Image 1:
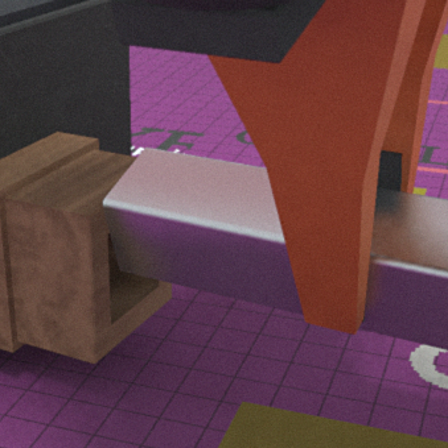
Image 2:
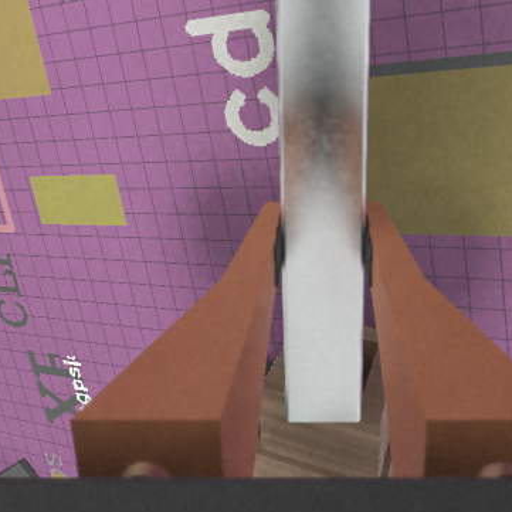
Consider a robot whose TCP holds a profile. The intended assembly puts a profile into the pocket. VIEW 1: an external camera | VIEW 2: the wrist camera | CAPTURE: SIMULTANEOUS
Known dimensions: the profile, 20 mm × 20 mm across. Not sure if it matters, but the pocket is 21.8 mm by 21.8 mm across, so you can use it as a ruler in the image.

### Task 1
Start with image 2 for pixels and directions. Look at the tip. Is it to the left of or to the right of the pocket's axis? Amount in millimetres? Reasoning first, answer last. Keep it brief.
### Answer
Tip at (323, 390), pocket at (335, 359)
Gap along the axis ≈ 0.1 mm
Pushed straight in, it lands at (323, 391)
Its miss has a component of 12.4 px to the left
Scale that way ≈ 3.45 px/mm
Offset = 12.4 / 3.45 = 3.6 mm
So: 3.6 mm left
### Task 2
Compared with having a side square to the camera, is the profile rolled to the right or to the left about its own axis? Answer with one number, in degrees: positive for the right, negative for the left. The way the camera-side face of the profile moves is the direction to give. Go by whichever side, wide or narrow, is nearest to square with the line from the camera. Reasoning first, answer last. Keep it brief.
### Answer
Across its tip, its midline runs from (287, 390) to (359, 390)
Square to the camera, that would run from (287, 390) to (359, 390)
So it's rolled about 0°
So: 0
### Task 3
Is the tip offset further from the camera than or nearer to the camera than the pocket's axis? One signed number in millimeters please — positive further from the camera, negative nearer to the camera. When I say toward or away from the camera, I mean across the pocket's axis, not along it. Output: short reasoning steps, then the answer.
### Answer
Image 2: tip at (323, 390), pocket at (335, 359)
Image 1: tip at (134, 209), pocket at (135, 261)
Let g be the gap along the axis, d the offset away from image 2's camera, and s the offset to the right in image 2
s ≈ -3.6 mm
In image 2 it looks -7.9 mm out along the axis: 0.75 g + 0.66 d + 0.01 s = -7.9
In image 1 it looks -10.8 mm across the axis (down is positive): 0.68 d + 0.73 s = -10.8
Solving: g = 0.1 mm, d = -12.0 mm
So: -12.0
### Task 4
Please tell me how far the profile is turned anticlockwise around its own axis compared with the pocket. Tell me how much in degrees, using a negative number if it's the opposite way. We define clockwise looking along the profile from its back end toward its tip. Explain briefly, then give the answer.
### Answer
Across its tip, its midline runs from (287, 390) to (359, 390)
Matched to the pocket, that would run from (290, 381) to (358, 400)
So it's rolled about 19° anticlockwise
So: +19
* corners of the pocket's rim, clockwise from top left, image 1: (107, 234), (158, 199), (159, 285), (110, 325)
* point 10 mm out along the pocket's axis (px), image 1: (175, 271)
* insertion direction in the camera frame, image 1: [-0.87, -0.23, 0.44]
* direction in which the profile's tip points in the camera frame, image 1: [-0.87, -0.23, 0.44]
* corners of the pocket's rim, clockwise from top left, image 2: (314, 327), (379, 342), (362, 396), (288, 376)
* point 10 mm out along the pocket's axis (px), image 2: (336, 330)
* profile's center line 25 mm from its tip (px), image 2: (323, 312)
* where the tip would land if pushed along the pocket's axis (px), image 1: (133, 209)
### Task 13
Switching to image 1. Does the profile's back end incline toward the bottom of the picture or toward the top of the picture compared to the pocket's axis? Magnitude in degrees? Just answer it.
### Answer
0°
